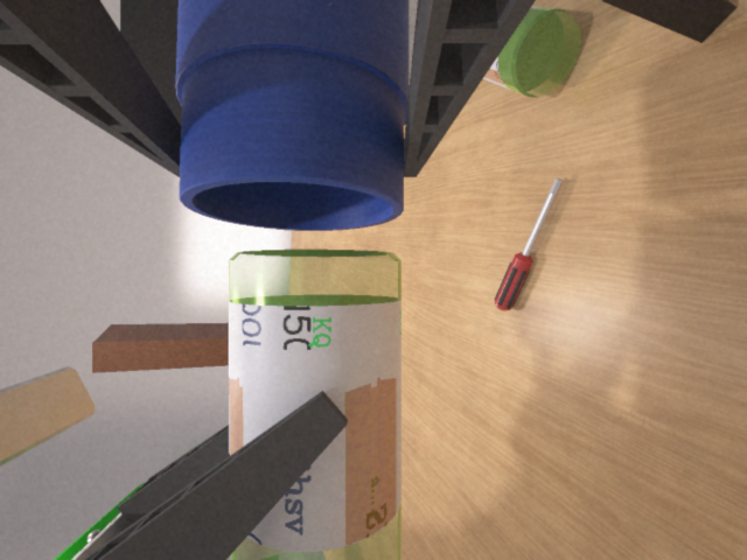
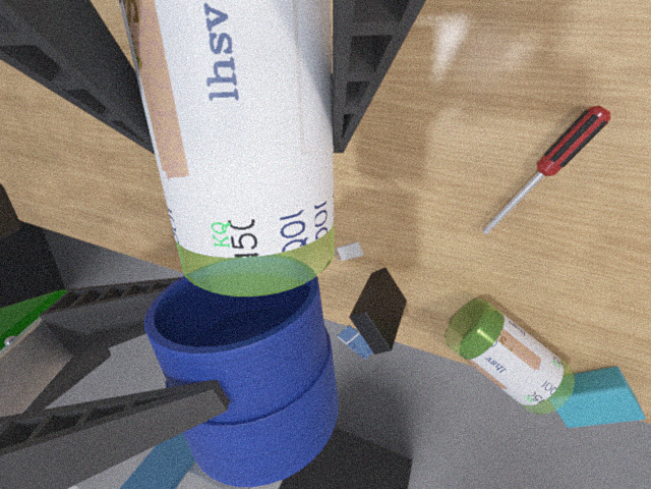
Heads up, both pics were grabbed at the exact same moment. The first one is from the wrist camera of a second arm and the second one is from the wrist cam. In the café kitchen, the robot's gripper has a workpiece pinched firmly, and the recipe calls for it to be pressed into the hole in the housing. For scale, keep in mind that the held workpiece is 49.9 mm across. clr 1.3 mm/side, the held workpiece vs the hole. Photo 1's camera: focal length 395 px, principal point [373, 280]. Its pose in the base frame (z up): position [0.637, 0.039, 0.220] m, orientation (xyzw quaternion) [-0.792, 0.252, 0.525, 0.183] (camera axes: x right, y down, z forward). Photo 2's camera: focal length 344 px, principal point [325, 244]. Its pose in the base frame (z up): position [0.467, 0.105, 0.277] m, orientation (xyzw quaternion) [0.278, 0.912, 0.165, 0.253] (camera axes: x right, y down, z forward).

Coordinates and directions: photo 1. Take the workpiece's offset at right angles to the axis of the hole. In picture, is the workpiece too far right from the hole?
Yes
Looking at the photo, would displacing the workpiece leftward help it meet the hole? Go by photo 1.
Yes
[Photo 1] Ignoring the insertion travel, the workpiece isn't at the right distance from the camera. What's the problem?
It's too far from the camera.
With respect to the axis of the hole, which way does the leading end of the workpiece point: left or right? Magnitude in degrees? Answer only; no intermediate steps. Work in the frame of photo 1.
1° left
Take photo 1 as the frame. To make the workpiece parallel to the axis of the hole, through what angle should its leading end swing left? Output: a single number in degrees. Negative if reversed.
-1
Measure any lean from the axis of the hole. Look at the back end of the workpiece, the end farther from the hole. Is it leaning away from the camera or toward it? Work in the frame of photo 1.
Away
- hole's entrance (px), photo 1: [297, 211]
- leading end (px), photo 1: [317, 253]
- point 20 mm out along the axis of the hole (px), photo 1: [296, 284]
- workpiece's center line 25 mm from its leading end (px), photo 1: [317, 337]
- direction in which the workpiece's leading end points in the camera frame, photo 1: [0.00, -1.00, -0.02]
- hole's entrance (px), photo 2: [235, 292]
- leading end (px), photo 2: [261, 258]
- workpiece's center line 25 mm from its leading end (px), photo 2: [252, 186]
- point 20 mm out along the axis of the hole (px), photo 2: [221, 240]
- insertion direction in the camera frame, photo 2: [0.11, 0.89, 0.44]
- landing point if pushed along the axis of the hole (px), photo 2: [266, 283]
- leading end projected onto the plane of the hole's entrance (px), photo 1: [318, 219]
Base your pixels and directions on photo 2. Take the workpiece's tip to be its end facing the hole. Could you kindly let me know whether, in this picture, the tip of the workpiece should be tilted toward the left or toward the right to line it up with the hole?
The tip should be tilted toward the right.
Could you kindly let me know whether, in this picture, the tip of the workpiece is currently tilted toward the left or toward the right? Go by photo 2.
The tip is tilted toward the left.
